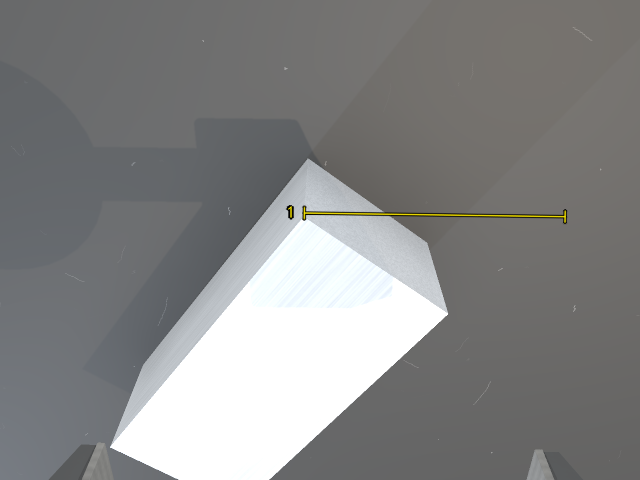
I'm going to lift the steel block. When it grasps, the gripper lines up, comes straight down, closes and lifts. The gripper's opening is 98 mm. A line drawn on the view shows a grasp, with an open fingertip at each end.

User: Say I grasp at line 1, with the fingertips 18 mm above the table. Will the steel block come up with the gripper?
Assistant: No.

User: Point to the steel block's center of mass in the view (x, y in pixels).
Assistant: [271, 343]
